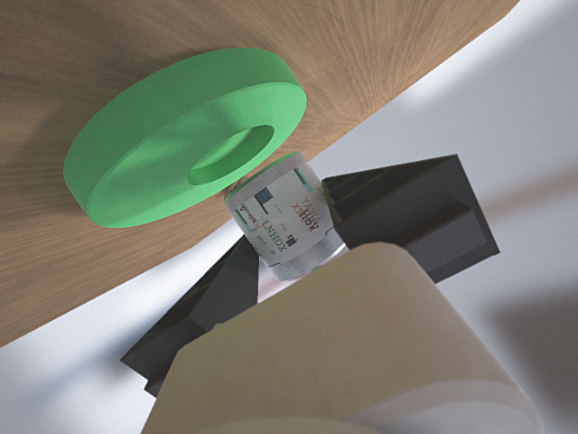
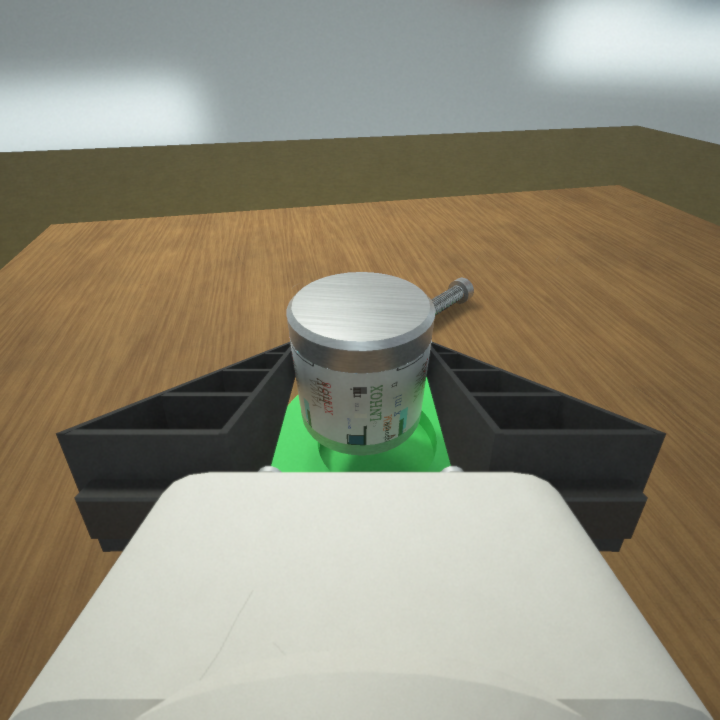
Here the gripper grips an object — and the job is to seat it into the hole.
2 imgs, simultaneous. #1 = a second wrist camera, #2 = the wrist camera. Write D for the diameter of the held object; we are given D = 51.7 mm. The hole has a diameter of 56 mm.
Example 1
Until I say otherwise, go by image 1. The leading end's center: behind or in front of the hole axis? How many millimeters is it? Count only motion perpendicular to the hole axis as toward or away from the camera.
1.4 mm in front
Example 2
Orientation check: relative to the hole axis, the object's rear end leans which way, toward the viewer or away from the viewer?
Away
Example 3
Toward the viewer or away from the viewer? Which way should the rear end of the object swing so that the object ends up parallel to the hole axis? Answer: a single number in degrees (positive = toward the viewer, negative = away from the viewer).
+3.0
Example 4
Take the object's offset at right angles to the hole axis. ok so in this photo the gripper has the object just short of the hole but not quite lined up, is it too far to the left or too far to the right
too far to the right
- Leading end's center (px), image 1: [261, 176]
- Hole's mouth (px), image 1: [232, 157]
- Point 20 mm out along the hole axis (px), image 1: [252, 187]
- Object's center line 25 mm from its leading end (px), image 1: [286, 213]
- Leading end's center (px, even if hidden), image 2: [361, 409]
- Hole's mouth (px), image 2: [376, 435]
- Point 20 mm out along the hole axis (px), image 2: [378, 407]
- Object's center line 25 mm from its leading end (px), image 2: [361, 365]
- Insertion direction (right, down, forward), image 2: [0.00, 0.75, 0.66]
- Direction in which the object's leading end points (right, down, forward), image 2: [0.00, 0.78, 0.62]
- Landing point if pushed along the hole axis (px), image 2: [361, 434]
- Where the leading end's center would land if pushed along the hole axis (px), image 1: [243, 149]
